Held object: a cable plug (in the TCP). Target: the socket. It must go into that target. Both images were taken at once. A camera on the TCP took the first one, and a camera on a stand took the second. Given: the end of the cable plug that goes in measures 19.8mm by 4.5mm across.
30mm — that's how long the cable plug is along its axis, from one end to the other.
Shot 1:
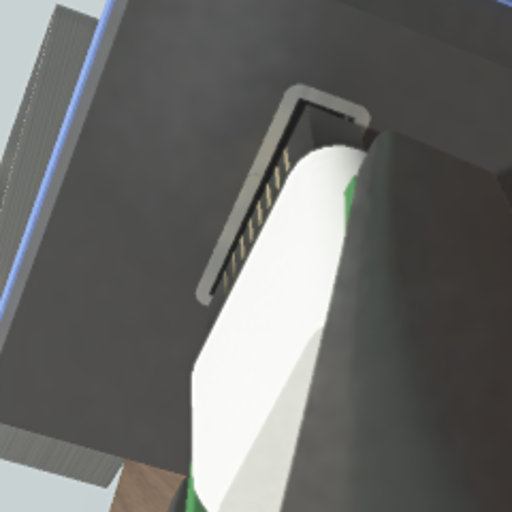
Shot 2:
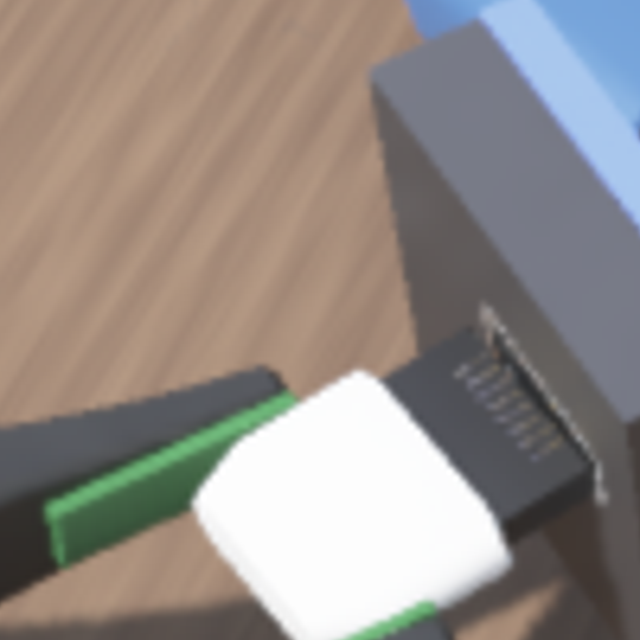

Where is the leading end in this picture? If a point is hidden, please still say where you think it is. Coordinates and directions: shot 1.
(280, 218)
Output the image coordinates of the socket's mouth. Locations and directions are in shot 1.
(279, 209)
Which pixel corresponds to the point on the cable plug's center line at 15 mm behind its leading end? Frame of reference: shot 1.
(291, 318)
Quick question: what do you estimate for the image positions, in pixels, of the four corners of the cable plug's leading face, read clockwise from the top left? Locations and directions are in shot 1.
(306, 103), (359, 124), (256, 324), (206, 306)
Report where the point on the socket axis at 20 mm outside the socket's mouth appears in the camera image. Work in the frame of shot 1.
(280, 364)
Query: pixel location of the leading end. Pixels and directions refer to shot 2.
(532, 408)
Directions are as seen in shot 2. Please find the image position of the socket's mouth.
(543, 402)
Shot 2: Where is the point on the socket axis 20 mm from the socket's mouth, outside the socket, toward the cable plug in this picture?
(347, 500)
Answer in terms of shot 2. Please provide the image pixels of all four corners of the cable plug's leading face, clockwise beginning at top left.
(468, 324), (592, 465), (596, 493), (473, 353)
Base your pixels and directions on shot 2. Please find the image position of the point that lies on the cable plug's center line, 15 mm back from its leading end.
(393, 493)
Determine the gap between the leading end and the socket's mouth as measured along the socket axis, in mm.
1.1
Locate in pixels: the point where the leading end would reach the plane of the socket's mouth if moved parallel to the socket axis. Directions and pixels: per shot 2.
(542, 403)
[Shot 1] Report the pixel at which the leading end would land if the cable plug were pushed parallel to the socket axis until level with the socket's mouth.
(280, 211)
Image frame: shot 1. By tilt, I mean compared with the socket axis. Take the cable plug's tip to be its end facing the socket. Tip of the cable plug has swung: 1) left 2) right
1
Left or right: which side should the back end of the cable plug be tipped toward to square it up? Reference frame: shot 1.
Left
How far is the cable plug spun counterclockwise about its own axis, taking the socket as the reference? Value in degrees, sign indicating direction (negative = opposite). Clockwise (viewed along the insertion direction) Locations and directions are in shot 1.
-3
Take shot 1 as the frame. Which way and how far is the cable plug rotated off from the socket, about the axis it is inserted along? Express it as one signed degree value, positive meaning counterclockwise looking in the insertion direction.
-3°
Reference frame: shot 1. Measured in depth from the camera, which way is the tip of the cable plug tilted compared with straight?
Away from the camera
